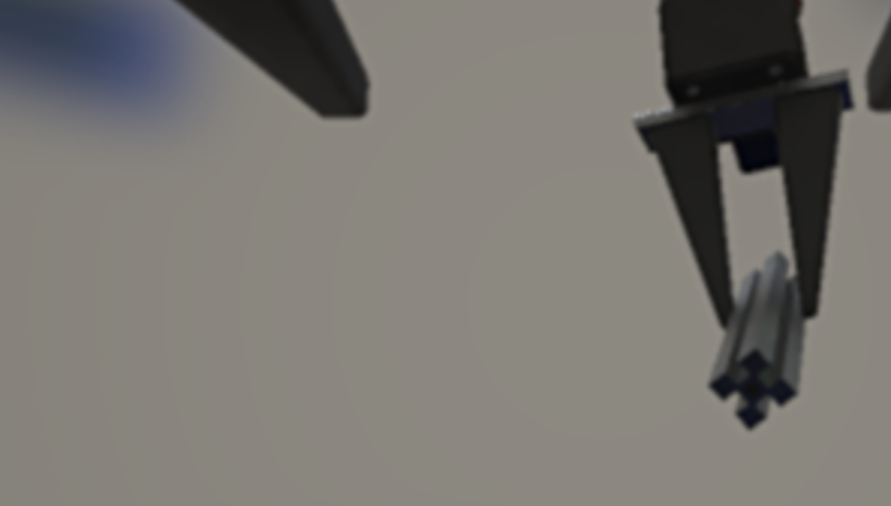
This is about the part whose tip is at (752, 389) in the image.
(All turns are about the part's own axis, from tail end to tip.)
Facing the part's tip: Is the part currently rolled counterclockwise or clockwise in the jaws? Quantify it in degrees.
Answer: Counterclockwise, 30°
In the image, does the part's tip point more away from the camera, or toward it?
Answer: Toward
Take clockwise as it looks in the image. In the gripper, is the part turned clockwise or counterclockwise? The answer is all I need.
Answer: Counterclockwise
